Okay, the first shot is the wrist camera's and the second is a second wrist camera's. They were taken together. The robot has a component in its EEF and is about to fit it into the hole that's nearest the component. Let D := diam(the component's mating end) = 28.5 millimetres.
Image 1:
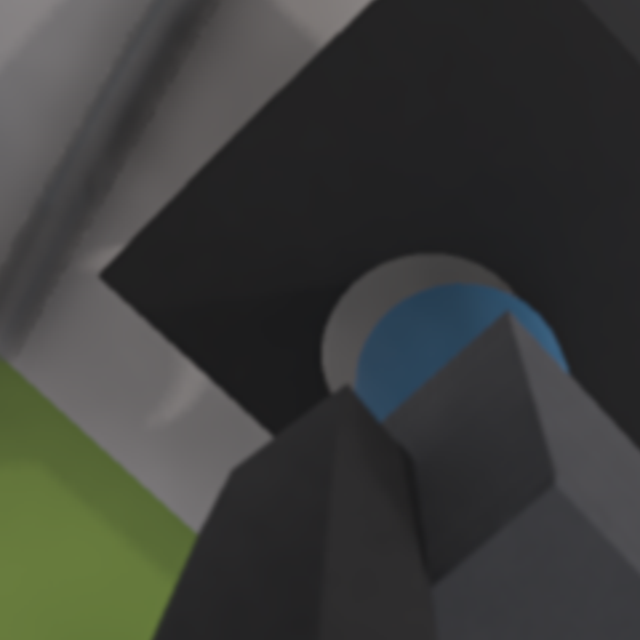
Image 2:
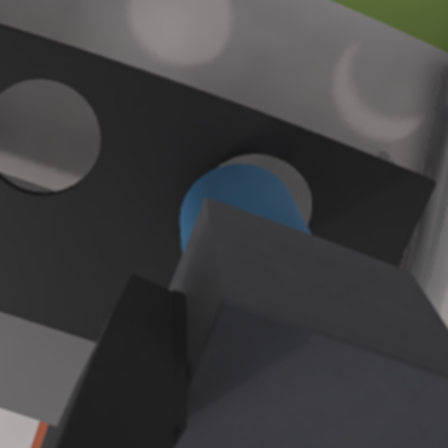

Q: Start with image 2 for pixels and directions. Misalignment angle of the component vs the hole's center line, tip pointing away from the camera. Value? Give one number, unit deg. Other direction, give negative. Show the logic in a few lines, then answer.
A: If it were straight, the component would be seen about 19° from end-on
It's seen about 19° from end-on
Its back end leans 19 - 19 = 0°
So: 0

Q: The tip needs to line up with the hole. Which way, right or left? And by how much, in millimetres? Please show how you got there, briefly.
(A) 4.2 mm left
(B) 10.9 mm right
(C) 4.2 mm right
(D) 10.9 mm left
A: Tip at (238, 217), hole at (254, 211)
Gap along the axis ≈ 4.5 mm
Pushed straight in, it lands at (237, 211)
Its miss has a component of 17.0 px left
Scale that way ≈ 4.01 px/mm
Offset = 17.0 / 4.01 = 4.2 mm
So: C

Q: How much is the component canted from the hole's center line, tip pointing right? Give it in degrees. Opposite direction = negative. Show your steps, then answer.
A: Tip at (238, 217)
50 mm back along its center line: (260, 301)
If it were straight, that would be at (251, 303)
The difference has a component of 9.3 px right
At about 5.23 px/mm, that's 9.3 / 5.23 = 1.8 mm
Its back end leans asin(1.8 / 50) = 2° that way, so its tip points left
So: -2

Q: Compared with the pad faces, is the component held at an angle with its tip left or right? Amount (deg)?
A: 2° left
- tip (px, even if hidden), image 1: (459, 380)
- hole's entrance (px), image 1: (429, 357)
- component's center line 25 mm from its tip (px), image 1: (470, 444)
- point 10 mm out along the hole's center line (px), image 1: (434, 380)
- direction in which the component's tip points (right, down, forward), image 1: [0.03, -0.45, 0.89]
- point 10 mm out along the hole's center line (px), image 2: (257, 224)
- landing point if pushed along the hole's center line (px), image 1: (456, 370)
